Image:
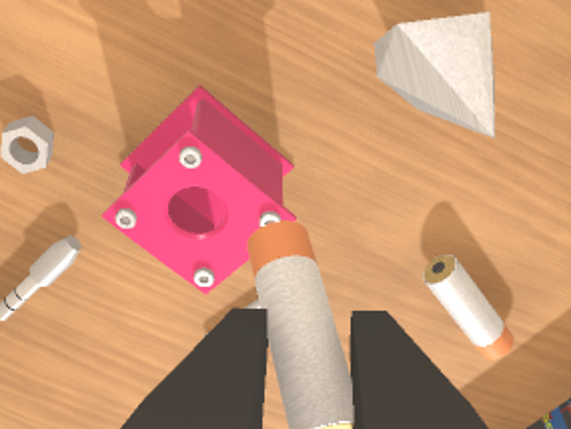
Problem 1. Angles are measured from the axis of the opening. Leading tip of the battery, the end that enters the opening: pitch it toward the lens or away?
Away
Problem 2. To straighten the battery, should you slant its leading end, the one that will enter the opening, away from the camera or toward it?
away
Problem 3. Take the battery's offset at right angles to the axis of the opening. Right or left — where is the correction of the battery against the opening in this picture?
Left
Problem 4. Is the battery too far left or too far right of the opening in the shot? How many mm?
Right, 21.5 mm
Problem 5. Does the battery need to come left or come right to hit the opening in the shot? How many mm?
Left, 21.5 mm
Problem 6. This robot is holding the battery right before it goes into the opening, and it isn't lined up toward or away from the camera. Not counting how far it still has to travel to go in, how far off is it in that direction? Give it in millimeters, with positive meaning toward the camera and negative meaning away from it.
+24.6 mm
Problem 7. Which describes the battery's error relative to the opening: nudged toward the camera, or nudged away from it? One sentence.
It's nudged toward the camera.
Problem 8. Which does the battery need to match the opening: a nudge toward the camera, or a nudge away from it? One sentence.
It needs a nudge away from the camera.
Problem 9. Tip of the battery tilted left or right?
Left
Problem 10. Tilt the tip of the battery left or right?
Right
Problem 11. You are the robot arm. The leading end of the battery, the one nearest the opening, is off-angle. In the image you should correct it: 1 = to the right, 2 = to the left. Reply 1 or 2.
1
